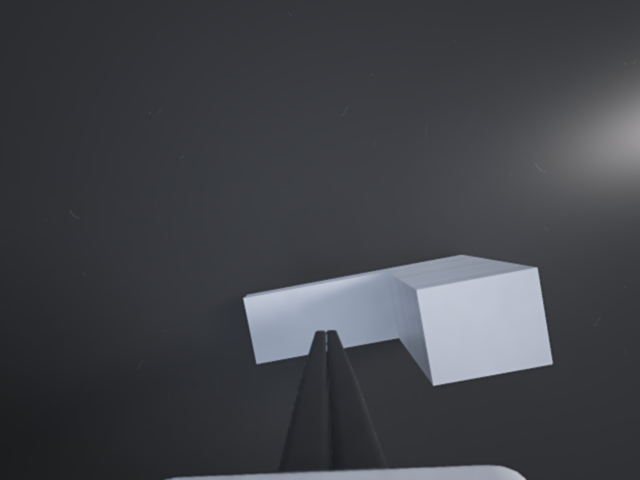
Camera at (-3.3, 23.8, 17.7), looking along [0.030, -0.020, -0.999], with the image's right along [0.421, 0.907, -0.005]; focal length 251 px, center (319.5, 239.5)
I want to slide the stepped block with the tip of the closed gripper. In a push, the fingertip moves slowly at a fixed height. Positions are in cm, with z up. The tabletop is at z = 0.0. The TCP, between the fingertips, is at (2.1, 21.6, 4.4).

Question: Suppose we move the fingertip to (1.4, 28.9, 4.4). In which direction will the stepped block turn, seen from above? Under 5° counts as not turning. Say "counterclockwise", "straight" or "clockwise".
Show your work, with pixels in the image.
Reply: The push goes from (326, 338) to (445, 270).
In the image, it goes mostly right.
The center of mass is at (418, 309). Projected to the push's height, it's at (432, 319).
The push's line passes above the center of mass.
Pushing right, above the center of mass, turns it clockwise.
Answer: clockwise

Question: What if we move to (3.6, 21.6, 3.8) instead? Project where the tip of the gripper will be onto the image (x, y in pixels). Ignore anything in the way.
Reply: (337, 358)

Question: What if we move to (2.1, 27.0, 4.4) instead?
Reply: (418, 297)

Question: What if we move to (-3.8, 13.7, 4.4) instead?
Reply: (146, 300)
